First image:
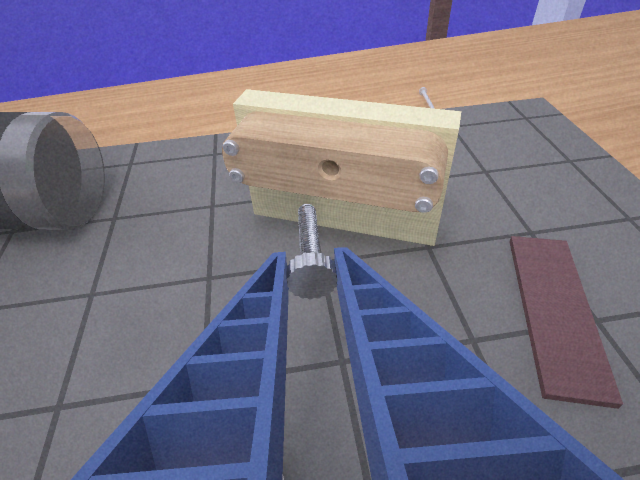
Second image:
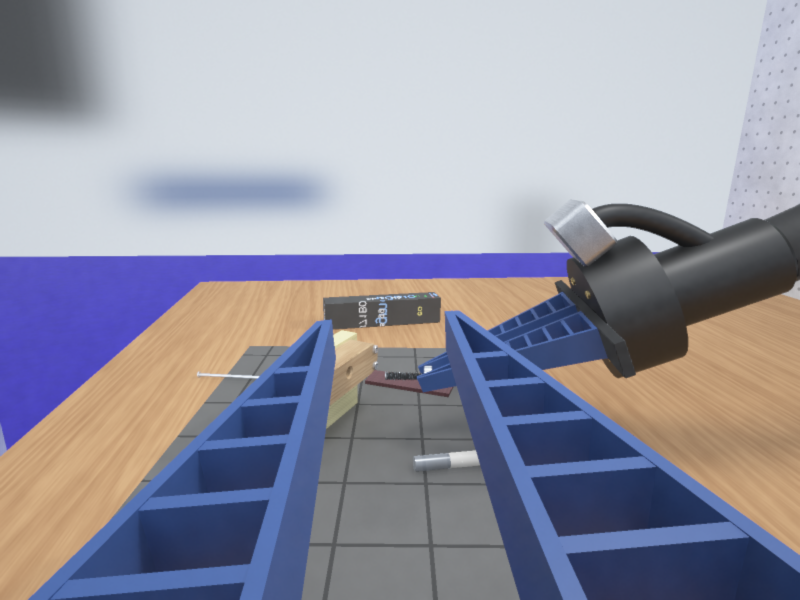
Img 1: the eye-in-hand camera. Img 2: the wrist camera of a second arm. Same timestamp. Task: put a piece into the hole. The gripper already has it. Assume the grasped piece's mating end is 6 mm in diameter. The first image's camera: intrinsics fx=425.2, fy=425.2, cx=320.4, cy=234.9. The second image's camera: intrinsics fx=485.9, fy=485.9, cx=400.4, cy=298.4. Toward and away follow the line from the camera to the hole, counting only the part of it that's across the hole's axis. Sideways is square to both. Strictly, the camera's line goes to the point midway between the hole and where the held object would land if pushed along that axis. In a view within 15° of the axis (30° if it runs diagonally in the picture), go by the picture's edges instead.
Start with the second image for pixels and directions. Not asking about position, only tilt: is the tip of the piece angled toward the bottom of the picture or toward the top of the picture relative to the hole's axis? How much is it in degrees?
down, 10.8°

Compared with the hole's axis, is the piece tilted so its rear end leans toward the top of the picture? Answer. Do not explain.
yes

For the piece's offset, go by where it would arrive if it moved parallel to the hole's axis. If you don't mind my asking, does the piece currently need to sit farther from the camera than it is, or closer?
farther

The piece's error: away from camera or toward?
Toward the camera.

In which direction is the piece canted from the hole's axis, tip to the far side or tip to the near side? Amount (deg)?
near side, 18.0°

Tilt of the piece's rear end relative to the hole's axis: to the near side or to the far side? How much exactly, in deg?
far side, 18.0°

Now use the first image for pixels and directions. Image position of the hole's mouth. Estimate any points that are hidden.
(329, 170)

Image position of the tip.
(306, 210)

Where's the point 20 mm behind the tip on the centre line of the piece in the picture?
(310, 253)

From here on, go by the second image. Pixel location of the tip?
(385, 375)

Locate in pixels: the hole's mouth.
(349, 372)

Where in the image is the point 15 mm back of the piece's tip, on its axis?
(407, 376)

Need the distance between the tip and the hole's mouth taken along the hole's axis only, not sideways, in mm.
28.1 mm

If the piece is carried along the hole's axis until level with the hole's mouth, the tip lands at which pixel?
(349, 368)

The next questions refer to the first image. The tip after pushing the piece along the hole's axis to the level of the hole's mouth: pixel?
(330, 163)
